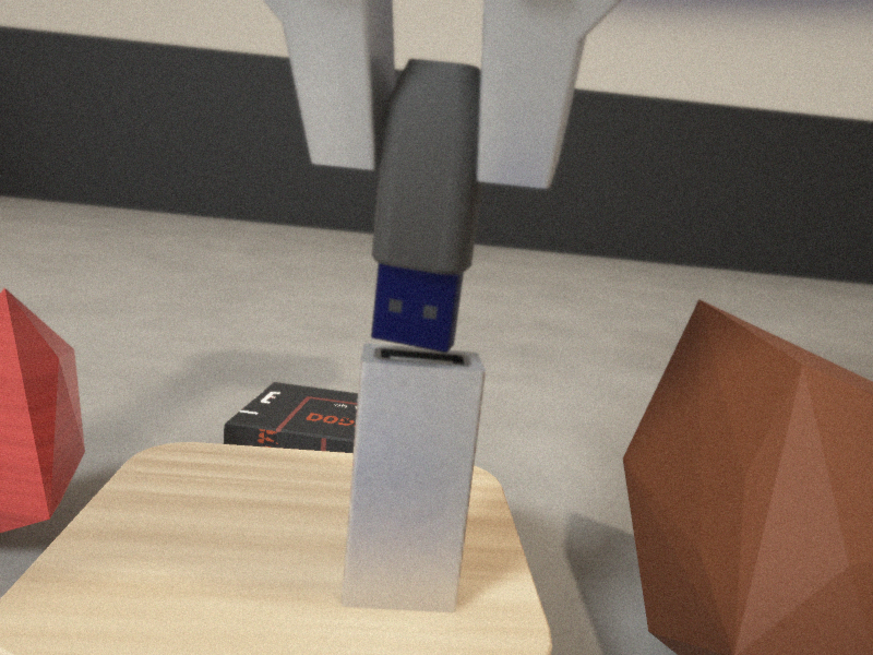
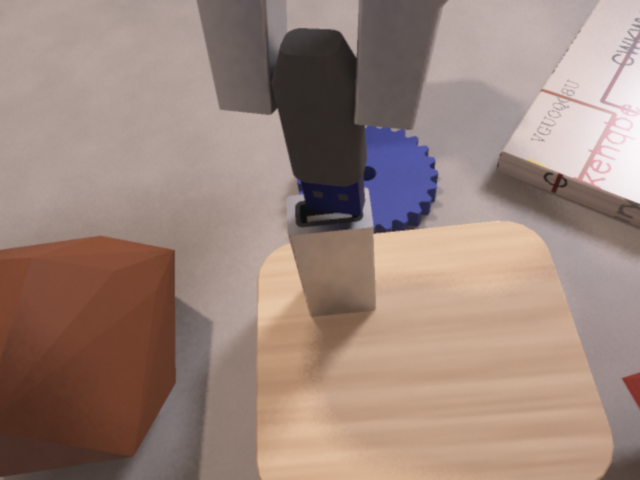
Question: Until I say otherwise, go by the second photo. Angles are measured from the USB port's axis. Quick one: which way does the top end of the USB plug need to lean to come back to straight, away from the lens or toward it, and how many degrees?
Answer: Toward the lens, 3°
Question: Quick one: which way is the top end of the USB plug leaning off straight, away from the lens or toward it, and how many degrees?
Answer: Away from the lens, 3°
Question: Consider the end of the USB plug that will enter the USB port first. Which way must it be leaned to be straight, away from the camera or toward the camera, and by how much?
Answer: Away from the camera, 3°
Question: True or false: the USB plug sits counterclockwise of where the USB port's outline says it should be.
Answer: False.
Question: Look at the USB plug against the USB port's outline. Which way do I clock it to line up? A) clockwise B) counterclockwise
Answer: B
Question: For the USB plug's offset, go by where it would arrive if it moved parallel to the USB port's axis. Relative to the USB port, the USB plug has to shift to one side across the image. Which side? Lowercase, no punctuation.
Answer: left
